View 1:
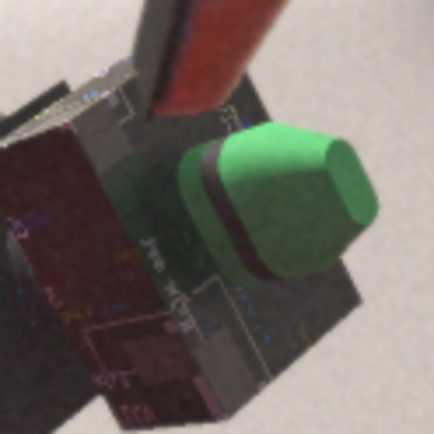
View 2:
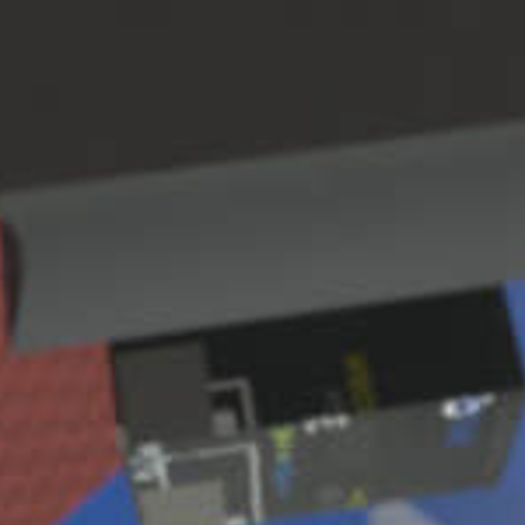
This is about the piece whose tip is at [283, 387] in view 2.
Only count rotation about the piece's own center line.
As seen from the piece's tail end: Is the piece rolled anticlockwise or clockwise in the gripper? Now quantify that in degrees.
Anticlockwise, 7°

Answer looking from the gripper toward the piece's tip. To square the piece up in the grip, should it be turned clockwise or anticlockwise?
Clockwise
